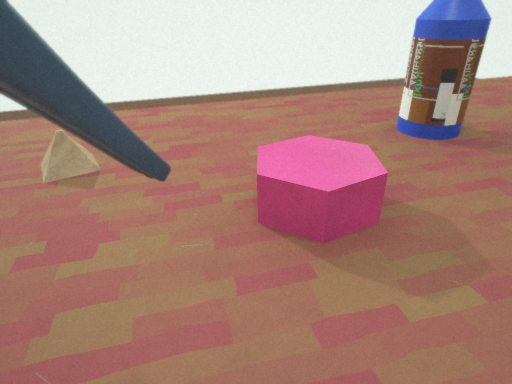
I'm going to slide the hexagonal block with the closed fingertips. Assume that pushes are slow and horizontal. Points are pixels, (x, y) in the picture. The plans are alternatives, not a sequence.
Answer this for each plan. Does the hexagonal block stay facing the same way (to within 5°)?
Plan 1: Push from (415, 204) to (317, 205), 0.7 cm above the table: No.
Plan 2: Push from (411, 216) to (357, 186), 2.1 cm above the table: No.
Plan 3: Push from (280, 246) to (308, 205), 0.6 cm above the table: Yes.
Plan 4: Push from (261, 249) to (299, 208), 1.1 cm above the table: Yes.
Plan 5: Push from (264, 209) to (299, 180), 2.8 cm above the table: Yes.
